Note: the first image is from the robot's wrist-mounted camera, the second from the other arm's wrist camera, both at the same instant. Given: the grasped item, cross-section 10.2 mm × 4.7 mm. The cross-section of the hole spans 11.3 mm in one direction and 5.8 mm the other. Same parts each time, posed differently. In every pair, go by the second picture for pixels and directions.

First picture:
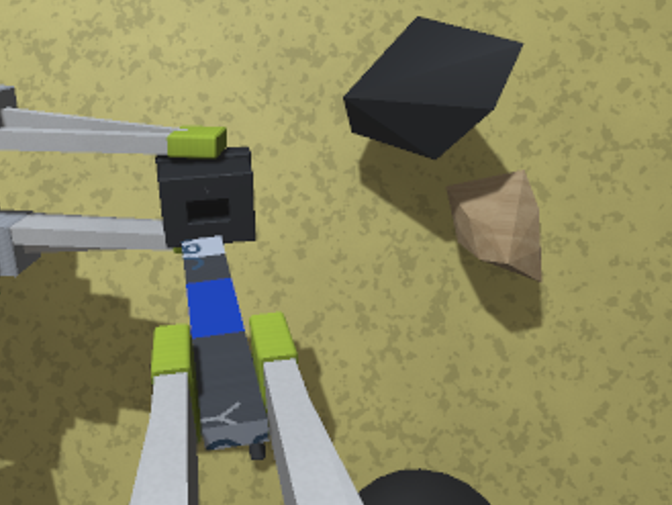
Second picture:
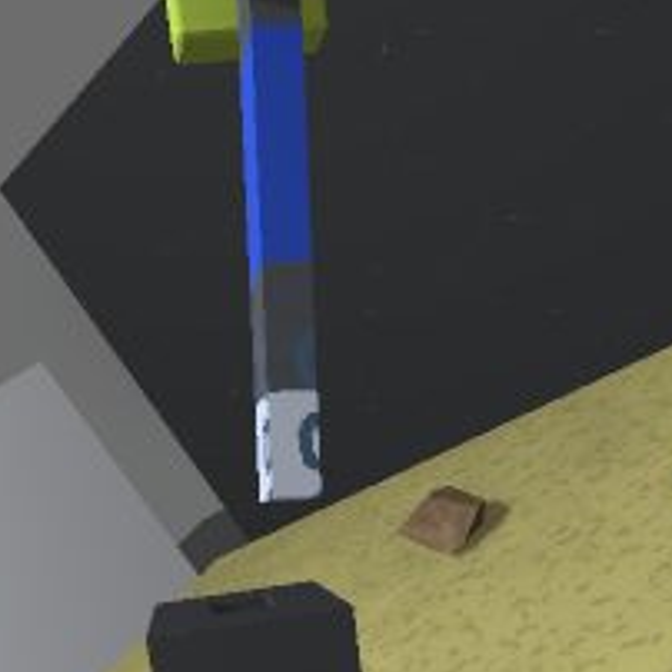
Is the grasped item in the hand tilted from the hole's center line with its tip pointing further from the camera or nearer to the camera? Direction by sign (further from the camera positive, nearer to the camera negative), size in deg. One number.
-3
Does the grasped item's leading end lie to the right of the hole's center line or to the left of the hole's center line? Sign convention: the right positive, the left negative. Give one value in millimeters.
6.3
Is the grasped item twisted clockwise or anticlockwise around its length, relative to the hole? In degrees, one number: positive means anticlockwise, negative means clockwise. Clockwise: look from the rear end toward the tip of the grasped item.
2
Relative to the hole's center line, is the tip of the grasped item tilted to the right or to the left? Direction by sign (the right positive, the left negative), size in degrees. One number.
-5

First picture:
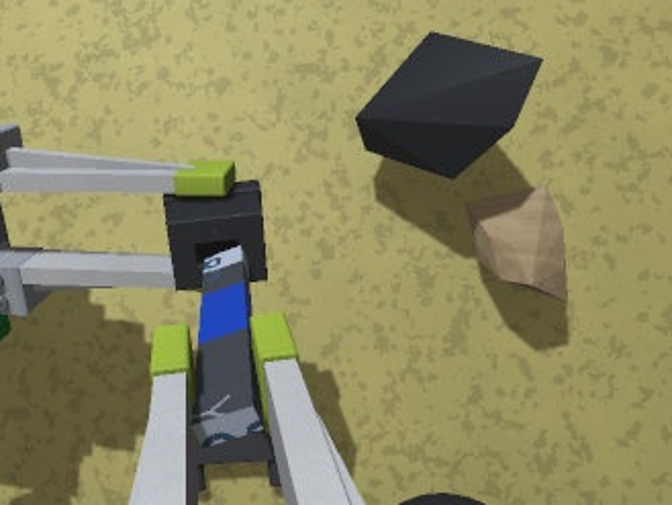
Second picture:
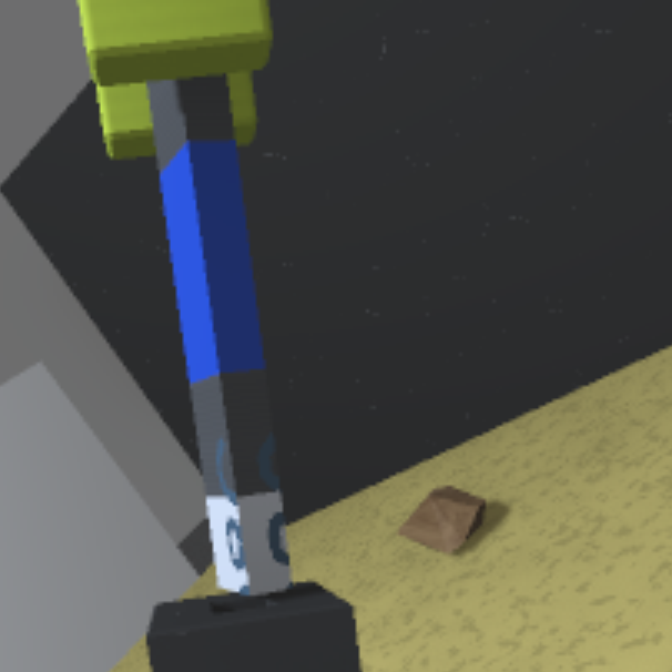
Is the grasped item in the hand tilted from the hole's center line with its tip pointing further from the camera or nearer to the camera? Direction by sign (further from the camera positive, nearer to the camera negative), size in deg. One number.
3
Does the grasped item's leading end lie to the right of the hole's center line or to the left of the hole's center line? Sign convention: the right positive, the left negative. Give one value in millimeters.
1.6
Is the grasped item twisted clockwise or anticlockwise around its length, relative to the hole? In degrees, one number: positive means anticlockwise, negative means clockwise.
16
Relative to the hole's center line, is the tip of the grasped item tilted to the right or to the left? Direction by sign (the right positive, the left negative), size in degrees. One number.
0

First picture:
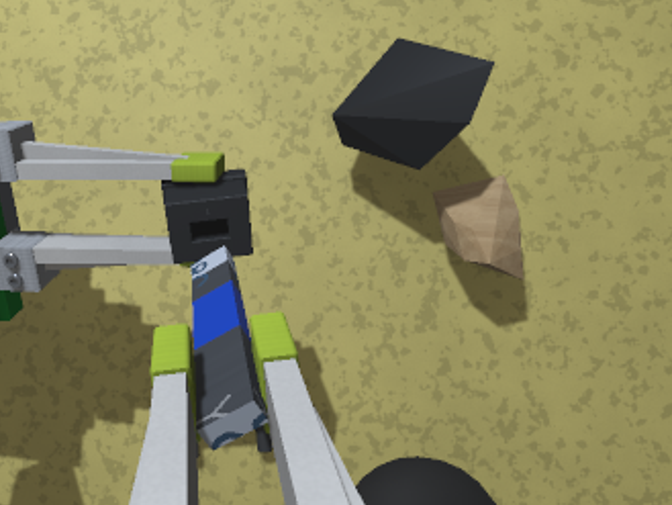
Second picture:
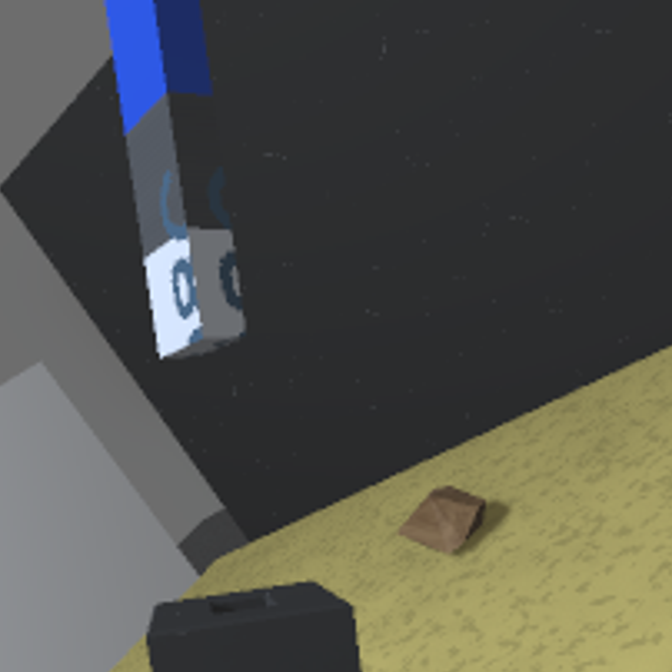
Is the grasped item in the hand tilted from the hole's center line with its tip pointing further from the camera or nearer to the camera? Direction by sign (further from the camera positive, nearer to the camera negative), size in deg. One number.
0
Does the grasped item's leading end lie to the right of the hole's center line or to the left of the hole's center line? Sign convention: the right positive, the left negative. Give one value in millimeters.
-0.3
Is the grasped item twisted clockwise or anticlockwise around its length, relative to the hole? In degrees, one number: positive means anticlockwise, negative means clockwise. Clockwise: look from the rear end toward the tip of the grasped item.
25
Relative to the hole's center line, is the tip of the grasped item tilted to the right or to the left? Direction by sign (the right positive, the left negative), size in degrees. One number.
0
